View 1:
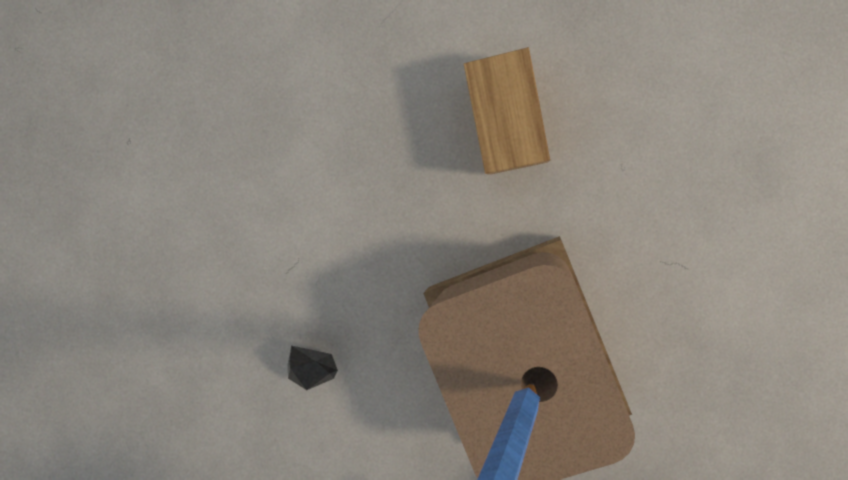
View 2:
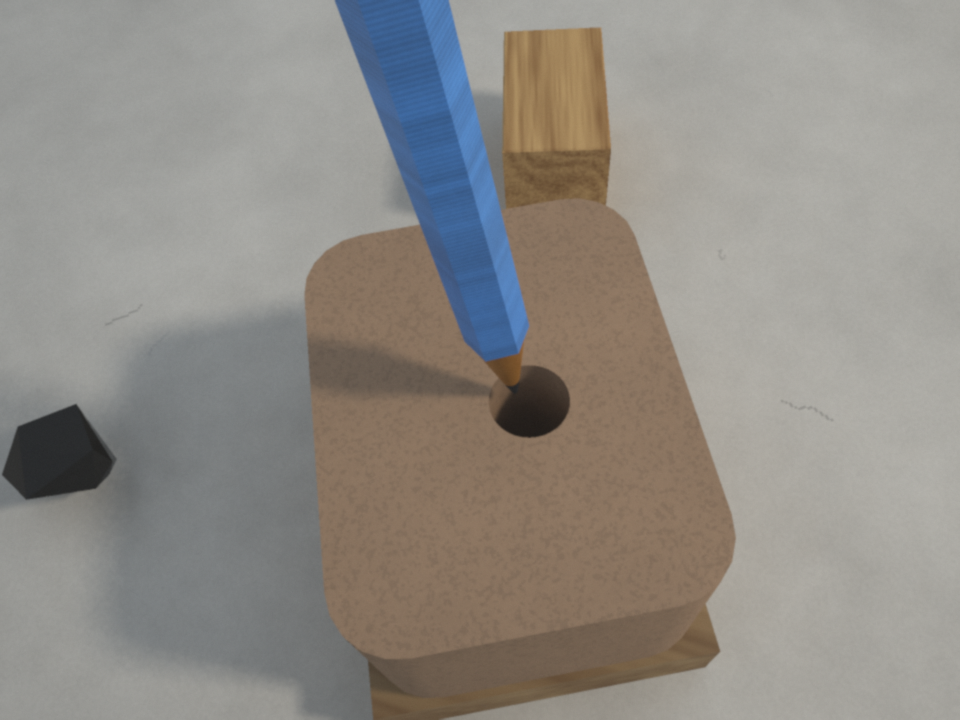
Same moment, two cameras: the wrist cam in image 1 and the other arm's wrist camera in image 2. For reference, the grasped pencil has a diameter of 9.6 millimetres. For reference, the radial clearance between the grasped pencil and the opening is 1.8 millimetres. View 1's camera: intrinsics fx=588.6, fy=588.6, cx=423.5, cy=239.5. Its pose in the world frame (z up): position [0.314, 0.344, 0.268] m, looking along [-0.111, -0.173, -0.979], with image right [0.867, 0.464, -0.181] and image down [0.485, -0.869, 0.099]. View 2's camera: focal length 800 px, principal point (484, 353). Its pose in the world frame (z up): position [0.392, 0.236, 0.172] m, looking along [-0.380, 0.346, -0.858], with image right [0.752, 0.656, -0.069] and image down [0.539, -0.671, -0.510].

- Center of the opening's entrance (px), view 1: (539, 384)
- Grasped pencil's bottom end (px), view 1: (532, 384)
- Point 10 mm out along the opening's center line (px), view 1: (539, 394)
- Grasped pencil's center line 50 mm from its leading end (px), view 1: (511, 443)
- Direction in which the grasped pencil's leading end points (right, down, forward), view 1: [0.29, -0.10, 0.95]
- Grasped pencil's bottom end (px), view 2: (514, 391)
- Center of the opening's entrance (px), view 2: (529, 400)
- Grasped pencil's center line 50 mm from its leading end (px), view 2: (446, 171)
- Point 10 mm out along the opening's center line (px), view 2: (527, 370)
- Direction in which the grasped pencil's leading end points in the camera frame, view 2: [0.18, 0.52, 0.83]
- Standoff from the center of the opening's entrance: 1.6 mm
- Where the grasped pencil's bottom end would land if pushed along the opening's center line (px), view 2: (515, 395)
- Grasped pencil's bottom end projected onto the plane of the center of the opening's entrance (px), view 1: (532, 382)
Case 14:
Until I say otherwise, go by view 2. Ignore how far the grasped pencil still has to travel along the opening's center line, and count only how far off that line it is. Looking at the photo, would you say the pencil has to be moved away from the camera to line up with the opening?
No
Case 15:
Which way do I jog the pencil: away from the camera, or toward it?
toward
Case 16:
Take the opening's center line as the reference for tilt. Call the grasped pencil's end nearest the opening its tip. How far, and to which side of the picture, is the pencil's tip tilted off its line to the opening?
7° to the right
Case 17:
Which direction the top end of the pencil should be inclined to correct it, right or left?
It should be inclined to the right.
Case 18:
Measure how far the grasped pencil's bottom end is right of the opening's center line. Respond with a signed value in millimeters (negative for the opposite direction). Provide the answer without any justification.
-2.2
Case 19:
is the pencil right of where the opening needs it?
no
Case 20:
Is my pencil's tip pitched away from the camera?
No.
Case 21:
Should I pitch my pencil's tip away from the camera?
Yes.
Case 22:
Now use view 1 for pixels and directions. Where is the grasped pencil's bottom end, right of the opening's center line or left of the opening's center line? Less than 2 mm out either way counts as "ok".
Left
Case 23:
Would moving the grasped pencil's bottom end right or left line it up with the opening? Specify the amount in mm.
Right, 2.4 mm
